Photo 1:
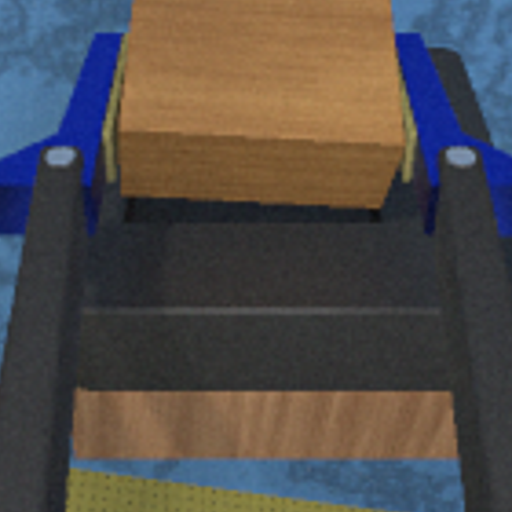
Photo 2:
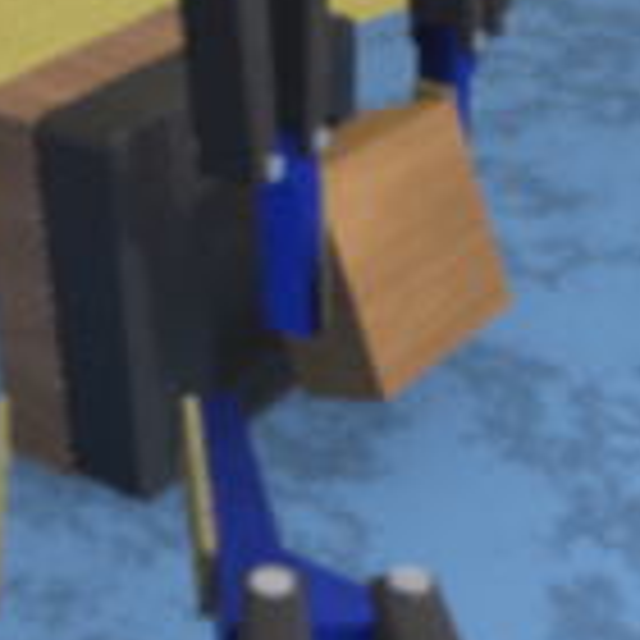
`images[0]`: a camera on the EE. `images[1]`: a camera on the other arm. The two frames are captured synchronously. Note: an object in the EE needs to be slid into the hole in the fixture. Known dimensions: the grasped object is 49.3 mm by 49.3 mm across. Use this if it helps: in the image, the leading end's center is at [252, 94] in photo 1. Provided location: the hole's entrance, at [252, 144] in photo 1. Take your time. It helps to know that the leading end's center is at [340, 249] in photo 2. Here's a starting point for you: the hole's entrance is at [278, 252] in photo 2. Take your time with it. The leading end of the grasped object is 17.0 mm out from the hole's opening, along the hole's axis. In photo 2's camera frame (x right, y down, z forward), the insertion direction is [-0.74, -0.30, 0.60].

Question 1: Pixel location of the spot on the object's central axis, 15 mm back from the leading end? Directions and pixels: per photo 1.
[259, 51]
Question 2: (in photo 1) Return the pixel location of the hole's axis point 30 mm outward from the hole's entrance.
[252, 26]
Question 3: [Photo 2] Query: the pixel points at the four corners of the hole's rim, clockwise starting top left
[204, 193], [337, 113], [339, 301], [216, 396]
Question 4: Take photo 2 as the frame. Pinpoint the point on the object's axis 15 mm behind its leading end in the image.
[391, 246]
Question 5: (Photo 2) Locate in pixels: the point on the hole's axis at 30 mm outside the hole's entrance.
[390, 287]
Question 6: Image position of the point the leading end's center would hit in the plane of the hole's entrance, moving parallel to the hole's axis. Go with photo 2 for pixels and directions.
[277, 230]
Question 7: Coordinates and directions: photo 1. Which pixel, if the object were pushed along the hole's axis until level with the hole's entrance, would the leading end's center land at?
[252, 160]
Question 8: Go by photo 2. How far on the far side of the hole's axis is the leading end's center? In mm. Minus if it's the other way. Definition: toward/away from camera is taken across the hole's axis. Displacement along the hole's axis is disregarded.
-3.2
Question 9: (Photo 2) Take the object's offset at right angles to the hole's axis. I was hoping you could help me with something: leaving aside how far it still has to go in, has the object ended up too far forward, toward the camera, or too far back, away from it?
forward
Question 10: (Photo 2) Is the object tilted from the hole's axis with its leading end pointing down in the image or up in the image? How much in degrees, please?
15° down
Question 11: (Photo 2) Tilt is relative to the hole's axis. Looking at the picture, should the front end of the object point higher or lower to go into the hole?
higher
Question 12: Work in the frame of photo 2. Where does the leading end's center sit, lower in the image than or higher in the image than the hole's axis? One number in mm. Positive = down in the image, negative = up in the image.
-4.8
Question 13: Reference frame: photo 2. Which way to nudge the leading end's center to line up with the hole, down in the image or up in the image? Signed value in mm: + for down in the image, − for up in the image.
4.8
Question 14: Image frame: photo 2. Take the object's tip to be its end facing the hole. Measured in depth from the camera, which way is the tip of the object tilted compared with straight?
Away from the camera
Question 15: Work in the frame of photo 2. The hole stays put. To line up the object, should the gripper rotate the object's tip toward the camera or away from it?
Rotate the tip 16° toward the camera.
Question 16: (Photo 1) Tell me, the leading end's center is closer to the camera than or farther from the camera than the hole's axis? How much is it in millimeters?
5.7 mm closer
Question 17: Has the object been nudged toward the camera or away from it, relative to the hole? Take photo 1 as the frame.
Toward it
